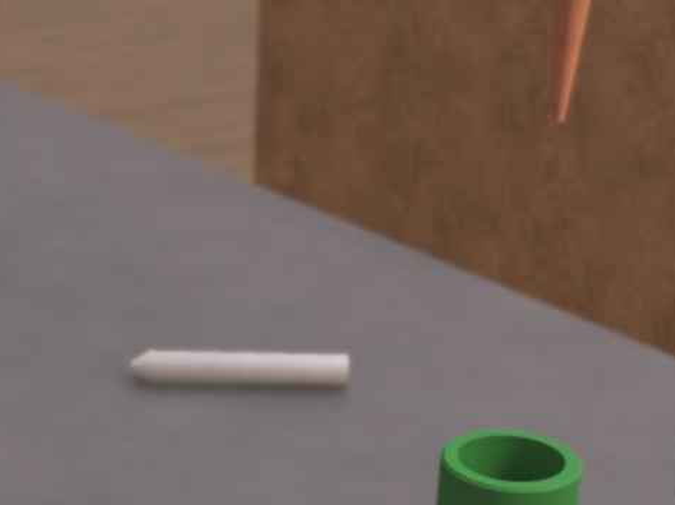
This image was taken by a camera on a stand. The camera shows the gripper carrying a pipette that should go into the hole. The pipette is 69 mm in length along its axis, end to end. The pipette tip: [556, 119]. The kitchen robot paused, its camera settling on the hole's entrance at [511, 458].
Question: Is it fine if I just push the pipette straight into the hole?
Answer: Yes. It's lined up and straight, so push it straight in.
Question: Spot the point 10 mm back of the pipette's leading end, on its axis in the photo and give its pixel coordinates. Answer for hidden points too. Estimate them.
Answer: [567, 20]
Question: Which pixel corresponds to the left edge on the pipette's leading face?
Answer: [548, 118]
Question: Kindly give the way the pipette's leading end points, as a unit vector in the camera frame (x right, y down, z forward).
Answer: [-0.03, 0.88, 0.47]
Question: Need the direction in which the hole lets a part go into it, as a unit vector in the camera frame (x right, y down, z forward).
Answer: [-0.02, 0.89, 0.46]
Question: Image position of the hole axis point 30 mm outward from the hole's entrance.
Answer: [539, 199]
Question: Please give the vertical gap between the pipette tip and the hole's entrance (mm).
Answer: 38.5
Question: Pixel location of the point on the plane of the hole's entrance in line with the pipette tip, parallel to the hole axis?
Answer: [519, 458]
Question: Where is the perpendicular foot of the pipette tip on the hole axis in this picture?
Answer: [547, 119]
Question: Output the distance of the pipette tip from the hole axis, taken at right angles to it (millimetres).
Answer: 0.9
